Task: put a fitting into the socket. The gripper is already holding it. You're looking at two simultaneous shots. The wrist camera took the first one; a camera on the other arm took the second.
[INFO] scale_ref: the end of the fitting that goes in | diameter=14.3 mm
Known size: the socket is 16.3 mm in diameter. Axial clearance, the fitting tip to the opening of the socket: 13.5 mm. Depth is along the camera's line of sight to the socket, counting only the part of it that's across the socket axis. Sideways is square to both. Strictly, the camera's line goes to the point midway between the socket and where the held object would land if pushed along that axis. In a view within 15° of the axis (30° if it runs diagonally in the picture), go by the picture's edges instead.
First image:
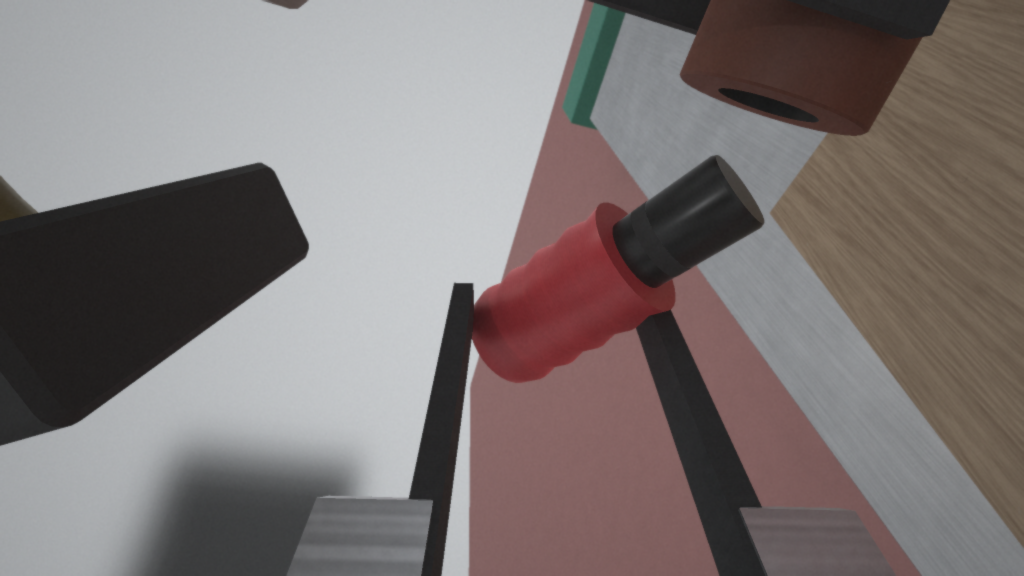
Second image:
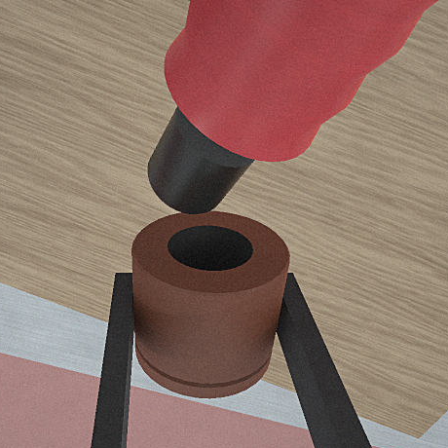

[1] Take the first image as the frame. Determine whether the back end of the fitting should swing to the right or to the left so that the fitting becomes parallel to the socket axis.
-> right

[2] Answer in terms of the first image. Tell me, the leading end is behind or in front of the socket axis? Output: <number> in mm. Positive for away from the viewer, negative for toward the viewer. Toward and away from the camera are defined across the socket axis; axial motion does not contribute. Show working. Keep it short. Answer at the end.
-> The first image: leading end at (740, 188), socket at (766, 105)
The second image: leading end at (184, 181), socket at (210, 246)
Let g be the gap along the axis, d the offset away from the first image's camera, and s the offset to the right in the first image
s ≈ 2.1 mm
In the first image it looks 12.7 mm out along the axis: 0.99 g + 0.13 d = 12.7
In the second image it looks -5.3 mm across the axis (right is positive): 0.85 d - 0.53 s = -5.3
Solving: g = 13.5 mm, d = -4.9 mm
Final answer: -4.9

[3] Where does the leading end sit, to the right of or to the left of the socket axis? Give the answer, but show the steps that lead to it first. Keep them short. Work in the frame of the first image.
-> Leading end at (740, 188), socket at (766, 105)
Gap along the axis ≈ 13.5 mm
Pushed straight in, it lands at (782, 105)
Its miss has a component of 14.3 px to the right
Scale that way ≈ 6.67 px/mm
Offset = 14.3 / 6.67 = 2.1 mm
Final answer: right

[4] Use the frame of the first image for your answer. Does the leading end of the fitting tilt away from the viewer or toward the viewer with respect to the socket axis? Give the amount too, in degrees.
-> 9 degrees toward

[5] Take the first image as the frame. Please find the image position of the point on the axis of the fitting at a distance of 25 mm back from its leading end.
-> (618, 266)

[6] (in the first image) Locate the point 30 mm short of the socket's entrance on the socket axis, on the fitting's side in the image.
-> (685, 269)

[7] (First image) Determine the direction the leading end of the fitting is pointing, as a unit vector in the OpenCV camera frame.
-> [0.67, -0.48, -0.56]

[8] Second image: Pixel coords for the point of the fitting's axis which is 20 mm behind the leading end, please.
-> (241, 96)

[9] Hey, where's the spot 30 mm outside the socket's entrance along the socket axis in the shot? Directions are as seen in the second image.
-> (222, 81)

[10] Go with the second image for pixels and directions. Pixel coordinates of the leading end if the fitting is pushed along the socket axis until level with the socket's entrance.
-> (182, 246)

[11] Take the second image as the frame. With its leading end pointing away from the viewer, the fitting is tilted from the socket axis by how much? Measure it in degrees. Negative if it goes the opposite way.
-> 25

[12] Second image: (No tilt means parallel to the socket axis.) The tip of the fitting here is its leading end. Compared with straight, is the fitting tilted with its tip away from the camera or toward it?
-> It's tilted with its tip away from the camera.

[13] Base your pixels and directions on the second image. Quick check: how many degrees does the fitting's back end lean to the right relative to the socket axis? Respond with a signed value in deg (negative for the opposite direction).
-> 23
